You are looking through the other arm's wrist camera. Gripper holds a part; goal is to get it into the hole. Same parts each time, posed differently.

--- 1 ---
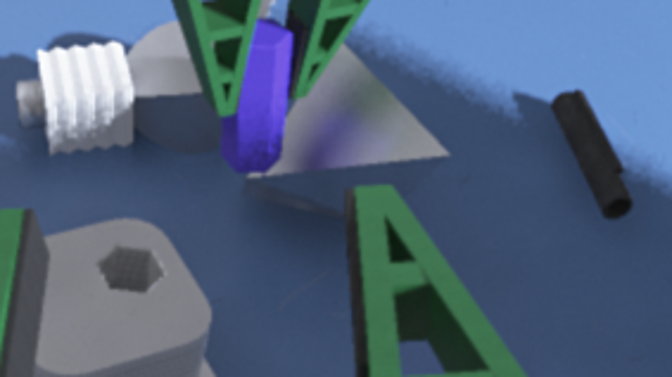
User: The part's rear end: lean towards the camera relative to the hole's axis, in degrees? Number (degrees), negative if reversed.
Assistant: -2
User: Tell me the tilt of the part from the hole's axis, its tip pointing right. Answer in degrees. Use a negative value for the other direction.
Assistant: +6
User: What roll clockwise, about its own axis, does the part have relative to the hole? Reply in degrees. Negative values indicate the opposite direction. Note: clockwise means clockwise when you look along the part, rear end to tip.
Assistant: -1
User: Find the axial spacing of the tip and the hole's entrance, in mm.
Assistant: 29.9

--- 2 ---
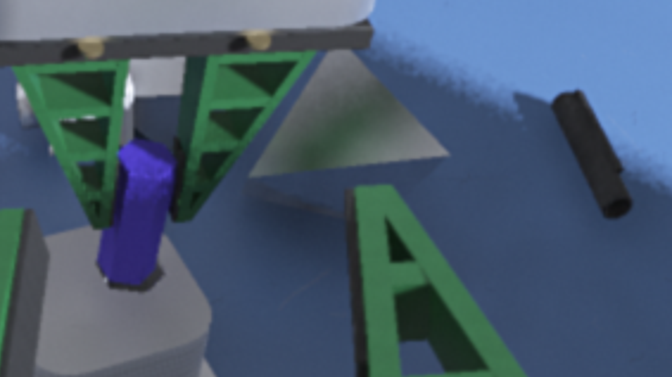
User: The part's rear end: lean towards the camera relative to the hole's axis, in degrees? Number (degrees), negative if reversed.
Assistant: 0
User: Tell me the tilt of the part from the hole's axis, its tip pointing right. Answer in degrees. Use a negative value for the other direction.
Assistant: -3
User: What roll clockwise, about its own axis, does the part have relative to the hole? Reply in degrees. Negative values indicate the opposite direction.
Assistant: -3
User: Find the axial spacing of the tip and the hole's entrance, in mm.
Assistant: 1.6

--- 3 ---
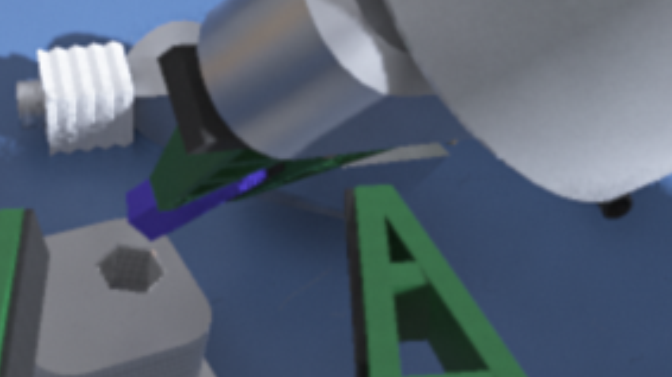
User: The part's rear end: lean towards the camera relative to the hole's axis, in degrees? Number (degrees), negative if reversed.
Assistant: +20
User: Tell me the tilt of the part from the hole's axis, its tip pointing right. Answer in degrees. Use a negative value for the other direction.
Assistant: -29
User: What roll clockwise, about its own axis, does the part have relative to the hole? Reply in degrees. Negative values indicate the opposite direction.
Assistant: +14
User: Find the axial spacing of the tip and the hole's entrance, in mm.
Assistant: 23.9

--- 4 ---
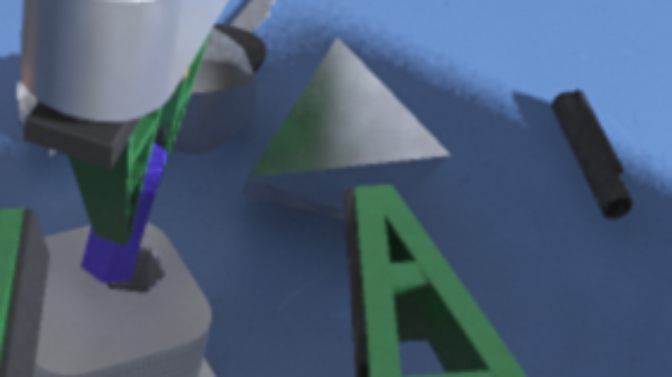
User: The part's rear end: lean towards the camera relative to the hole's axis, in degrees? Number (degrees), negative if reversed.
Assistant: -4
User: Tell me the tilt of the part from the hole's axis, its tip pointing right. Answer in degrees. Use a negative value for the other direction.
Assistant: -7
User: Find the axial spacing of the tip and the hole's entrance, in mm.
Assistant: 1.1

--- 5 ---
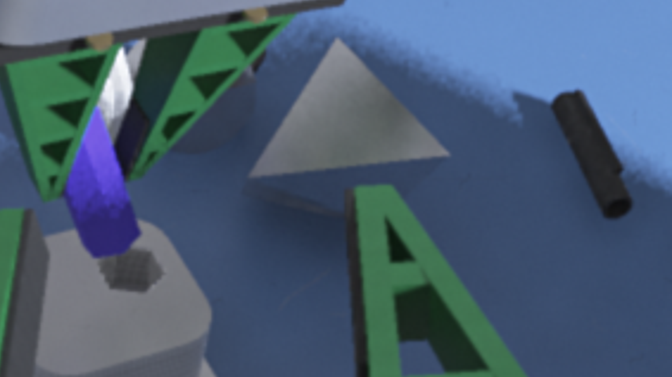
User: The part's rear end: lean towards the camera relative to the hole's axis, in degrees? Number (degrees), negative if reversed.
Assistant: -10
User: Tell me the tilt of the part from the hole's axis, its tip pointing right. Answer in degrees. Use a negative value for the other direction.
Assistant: +22
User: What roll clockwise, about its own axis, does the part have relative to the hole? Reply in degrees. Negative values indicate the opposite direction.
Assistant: -1
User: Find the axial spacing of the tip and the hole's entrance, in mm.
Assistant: 17.6

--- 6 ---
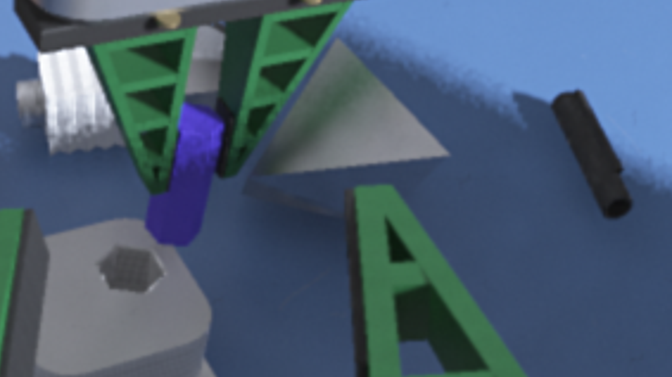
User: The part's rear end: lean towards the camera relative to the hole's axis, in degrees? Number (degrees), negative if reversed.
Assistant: -4
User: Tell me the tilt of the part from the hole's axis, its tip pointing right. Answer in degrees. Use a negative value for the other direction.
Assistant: -3
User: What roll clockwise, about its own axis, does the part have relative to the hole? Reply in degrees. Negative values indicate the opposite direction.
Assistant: -6
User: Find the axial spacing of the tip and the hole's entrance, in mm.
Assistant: 1.2

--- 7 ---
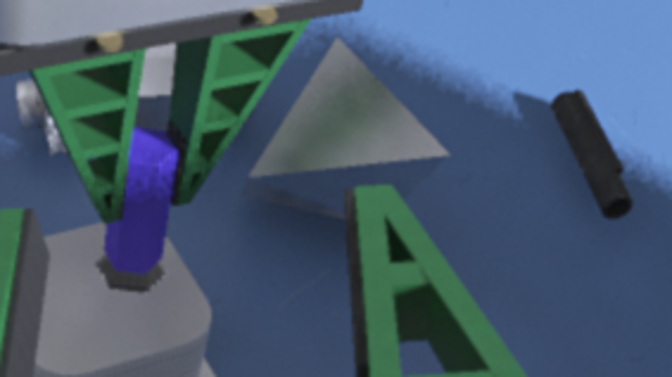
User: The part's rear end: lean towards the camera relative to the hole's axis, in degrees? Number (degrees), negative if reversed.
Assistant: 0
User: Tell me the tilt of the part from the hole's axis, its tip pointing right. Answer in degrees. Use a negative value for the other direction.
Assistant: 0
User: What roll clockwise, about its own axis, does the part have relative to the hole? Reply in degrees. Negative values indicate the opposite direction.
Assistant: 0
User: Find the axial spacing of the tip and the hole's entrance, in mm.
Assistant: 4.6

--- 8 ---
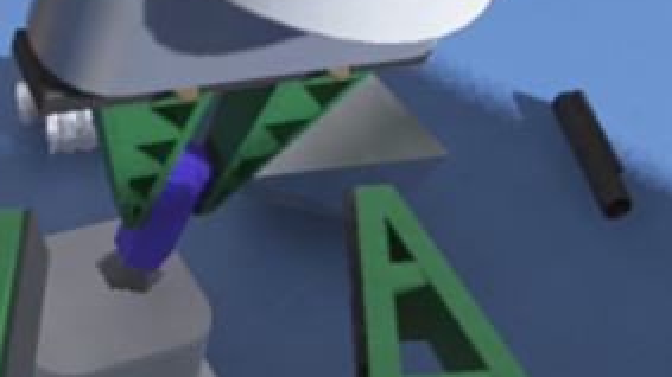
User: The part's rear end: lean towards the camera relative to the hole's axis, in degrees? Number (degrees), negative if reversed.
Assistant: +9
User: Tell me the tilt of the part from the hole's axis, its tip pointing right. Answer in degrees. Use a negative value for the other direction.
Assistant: -10
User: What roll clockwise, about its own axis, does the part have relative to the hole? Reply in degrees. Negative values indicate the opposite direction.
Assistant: 0
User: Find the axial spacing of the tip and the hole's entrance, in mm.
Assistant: 7.7
